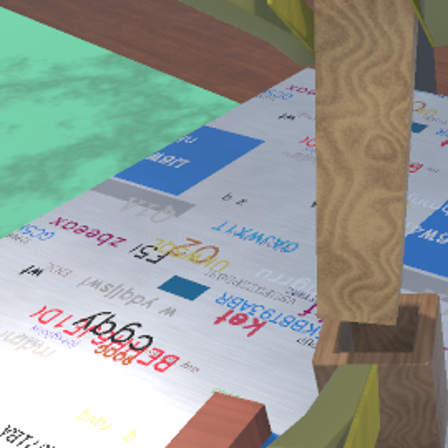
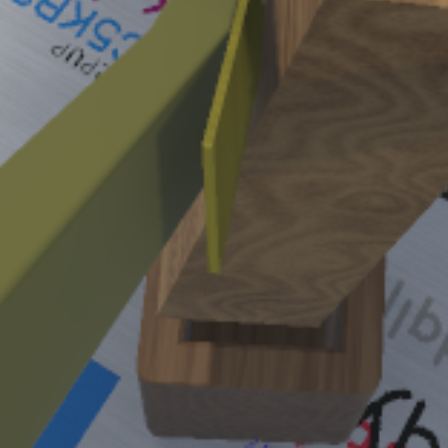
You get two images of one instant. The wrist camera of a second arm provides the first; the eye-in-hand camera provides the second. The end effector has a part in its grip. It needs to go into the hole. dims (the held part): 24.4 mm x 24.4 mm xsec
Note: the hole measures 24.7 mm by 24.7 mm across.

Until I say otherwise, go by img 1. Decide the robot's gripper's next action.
Swing the part's top 8 deg left, pivoting on its tip. Shift the part 4.2 mm right and 1.4 mm towards the camera. Then guide it straight in.
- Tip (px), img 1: (361, 299)
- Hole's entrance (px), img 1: (378, 327)
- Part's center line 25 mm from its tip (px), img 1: (363, 233)
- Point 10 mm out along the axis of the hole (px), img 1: (374, 302)
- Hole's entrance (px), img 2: (268, 265)
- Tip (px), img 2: (242, 241)
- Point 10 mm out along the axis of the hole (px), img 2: (270, 248)
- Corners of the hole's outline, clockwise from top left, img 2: (198, 186), (347, 195), (340, 347), (182, 339)
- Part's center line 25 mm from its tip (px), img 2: (274, 191)
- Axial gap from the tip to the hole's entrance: 11.2 mm
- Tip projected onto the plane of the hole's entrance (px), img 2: (240, 261)
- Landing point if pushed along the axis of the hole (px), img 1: (365, 326)

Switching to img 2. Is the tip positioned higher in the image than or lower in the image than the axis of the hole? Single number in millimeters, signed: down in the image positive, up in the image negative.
-0.5
